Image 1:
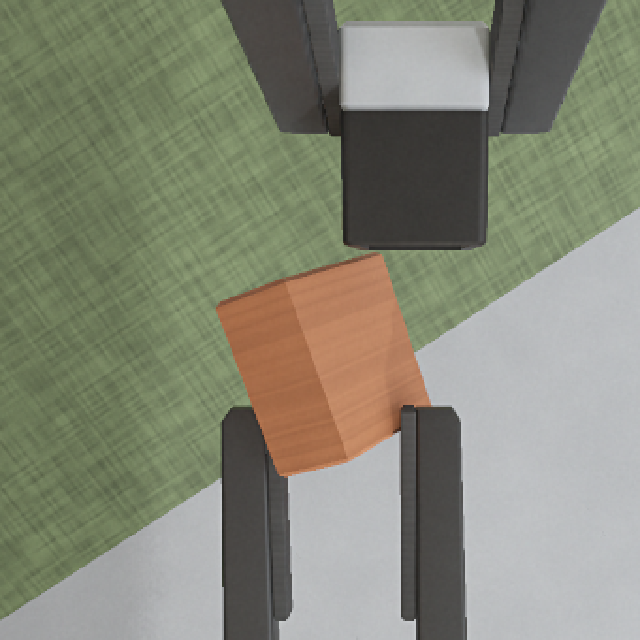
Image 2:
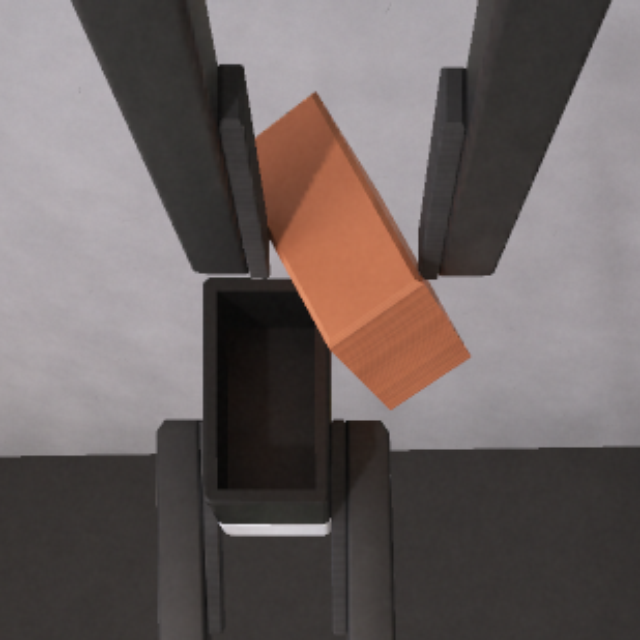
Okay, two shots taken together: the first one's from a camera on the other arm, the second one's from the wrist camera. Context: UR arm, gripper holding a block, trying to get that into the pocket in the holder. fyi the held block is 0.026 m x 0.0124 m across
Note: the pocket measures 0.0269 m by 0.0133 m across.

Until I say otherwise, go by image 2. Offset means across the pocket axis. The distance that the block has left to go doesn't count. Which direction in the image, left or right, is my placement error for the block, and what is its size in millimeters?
Right, 17 mm

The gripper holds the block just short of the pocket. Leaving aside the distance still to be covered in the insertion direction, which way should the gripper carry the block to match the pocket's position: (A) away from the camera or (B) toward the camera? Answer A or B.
B

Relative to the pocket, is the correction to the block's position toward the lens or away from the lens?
Toward the lens

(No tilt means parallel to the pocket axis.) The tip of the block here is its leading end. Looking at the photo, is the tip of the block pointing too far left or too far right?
It's pointing too far right.

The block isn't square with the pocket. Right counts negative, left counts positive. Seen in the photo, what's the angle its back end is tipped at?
18°

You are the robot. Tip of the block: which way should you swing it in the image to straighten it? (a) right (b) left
b

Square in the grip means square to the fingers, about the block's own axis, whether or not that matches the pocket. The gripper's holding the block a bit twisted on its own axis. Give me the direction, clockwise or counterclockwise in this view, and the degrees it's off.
Counterclockwise, 29°

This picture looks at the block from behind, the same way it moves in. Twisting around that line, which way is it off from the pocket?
Counterclockwise.

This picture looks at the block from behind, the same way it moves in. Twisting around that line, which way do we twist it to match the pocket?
Clockwise.
